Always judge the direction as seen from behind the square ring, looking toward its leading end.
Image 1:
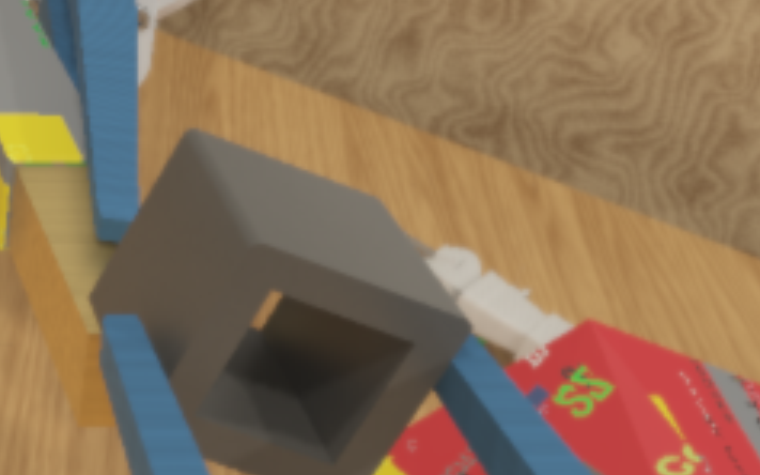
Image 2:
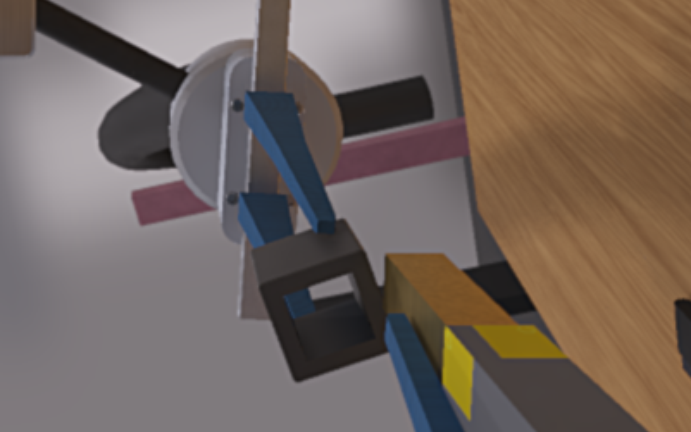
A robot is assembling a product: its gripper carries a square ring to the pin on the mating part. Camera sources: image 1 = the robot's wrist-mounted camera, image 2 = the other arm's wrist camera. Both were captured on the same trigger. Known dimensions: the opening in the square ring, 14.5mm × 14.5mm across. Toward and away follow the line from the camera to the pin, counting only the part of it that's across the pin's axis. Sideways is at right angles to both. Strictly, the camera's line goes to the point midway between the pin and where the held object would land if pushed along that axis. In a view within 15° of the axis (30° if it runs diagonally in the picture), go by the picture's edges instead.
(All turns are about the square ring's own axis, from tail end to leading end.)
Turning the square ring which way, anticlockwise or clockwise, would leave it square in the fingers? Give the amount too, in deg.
23° anticlockwise
